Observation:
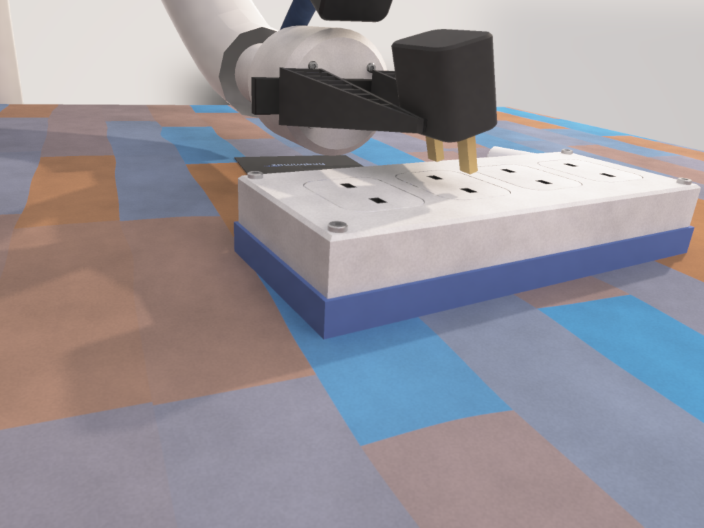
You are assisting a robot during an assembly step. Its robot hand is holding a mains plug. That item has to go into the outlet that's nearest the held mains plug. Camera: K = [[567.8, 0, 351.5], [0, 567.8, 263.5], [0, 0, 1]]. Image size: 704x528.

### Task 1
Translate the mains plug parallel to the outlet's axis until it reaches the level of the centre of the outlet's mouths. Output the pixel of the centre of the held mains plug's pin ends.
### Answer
(449, 183)

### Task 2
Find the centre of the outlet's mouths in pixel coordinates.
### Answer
(451, 183)

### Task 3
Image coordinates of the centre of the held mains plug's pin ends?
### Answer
(451, 165)

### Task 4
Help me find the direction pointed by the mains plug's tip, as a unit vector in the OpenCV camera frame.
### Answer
[0.18, 0.85, 0.49]

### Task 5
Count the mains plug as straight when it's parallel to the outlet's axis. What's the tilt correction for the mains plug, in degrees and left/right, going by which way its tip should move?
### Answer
12° left

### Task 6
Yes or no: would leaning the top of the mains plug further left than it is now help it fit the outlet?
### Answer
no

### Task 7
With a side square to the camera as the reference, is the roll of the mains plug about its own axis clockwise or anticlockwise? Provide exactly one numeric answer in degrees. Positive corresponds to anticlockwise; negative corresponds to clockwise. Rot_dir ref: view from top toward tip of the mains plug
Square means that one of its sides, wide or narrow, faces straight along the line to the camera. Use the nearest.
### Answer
35

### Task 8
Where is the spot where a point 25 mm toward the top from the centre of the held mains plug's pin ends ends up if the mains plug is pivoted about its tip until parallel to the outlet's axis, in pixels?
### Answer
(459, 103)

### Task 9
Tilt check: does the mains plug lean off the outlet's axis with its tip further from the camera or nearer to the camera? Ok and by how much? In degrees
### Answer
10° further
